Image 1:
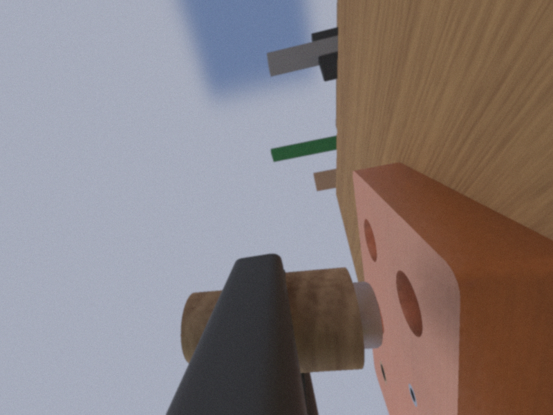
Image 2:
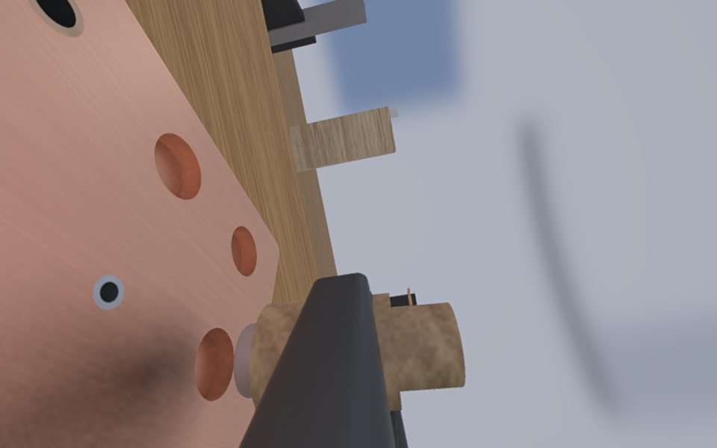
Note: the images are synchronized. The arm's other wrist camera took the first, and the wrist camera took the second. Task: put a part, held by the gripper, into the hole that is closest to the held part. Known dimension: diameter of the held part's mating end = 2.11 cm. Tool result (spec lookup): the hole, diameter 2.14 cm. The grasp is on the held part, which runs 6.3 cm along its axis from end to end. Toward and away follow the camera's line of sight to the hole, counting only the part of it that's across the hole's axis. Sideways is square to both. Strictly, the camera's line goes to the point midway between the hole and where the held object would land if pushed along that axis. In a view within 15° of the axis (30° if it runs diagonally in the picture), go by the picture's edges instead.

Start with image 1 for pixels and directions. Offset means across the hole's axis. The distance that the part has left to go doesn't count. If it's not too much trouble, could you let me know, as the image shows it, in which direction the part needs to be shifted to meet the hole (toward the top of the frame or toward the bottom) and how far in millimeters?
Toward the top of the frame, 2 mm

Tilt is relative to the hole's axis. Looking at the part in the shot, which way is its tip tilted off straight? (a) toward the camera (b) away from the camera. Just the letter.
b

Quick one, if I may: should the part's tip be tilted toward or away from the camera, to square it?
Toward

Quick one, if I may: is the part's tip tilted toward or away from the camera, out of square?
Away

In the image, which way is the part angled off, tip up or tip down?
Tip down

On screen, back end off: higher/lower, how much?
Higher, 3°
